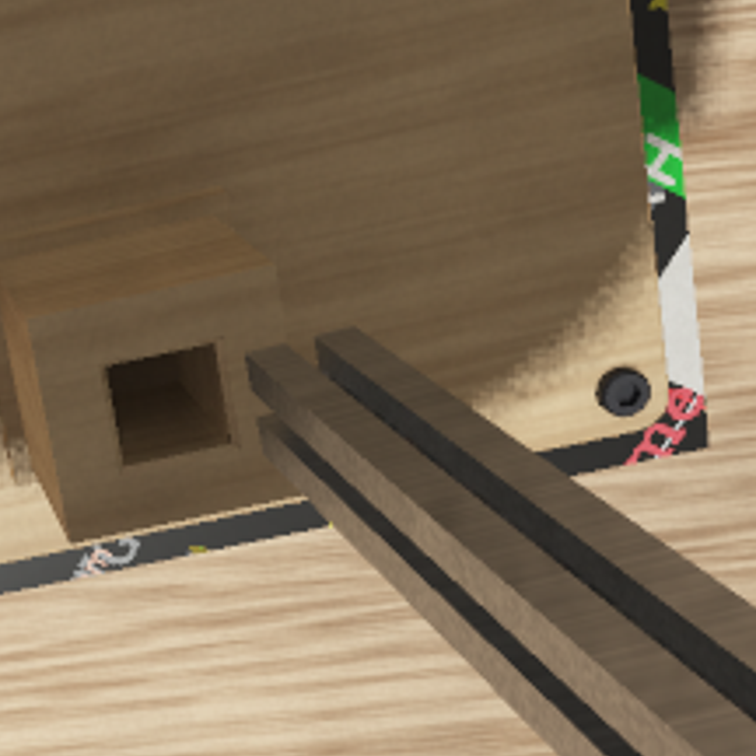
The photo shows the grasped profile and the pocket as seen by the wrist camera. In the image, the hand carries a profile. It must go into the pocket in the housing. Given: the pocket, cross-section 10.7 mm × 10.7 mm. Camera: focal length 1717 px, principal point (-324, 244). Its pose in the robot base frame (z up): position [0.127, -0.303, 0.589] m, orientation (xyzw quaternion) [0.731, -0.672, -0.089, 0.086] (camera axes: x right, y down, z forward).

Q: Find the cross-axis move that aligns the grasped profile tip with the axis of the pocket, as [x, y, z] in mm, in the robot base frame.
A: [-6.4, 8.5, 0.0]

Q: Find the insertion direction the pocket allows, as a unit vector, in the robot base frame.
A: [0.00, 0.00, -1.00]

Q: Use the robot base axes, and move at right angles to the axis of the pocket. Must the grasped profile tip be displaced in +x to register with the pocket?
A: no

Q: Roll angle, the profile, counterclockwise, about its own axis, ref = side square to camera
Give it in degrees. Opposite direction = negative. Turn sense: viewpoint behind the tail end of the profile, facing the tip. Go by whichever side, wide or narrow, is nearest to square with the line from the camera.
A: -35.8

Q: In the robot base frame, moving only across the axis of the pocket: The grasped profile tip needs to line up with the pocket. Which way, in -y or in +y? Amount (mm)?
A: +y, 9 mm

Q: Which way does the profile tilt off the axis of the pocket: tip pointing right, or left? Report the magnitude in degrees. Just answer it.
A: left, 1.3°

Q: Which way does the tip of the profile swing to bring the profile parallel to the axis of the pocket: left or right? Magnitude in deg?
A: right, 1.3°

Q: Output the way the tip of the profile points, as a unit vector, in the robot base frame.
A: [-0.02, 0.02, -1.00]

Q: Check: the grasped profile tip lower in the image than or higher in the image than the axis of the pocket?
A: higher

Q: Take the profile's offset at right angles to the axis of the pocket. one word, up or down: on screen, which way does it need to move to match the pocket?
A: down

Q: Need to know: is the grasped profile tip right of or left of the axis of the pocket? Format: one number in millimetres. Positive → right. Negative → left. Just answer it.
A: +9

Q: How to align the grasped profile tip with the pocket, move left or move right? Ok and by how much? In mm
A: left, 9 mm
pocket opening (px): (170, 407)
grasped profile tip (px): (308, 391)
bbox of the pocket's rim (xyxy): [106, 344, 233, 469]
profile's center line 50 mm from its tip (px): (603, 642)
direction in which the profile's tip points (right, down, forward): [-0.01, -0.23, 0.97]

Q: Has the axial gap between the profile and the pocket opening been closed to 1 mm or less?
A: no
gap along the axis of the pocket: 11 mm
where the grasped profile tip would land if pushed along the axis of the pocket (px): (268, 352)
